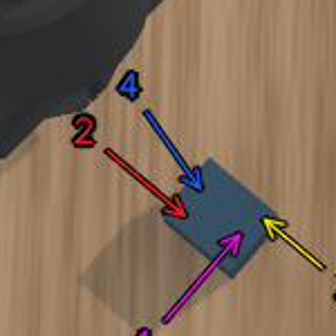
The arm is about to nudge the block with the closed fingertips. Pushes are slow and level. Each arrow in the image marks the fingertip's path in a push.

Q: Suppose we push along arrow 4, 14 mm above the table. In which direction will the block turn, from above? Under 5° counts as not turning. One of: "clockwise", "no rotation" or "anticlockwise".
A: no rotation

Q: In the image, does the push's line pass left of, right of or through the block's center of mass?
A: Through it

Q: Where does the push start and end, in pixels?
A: From (146, 112) to (199, 188)
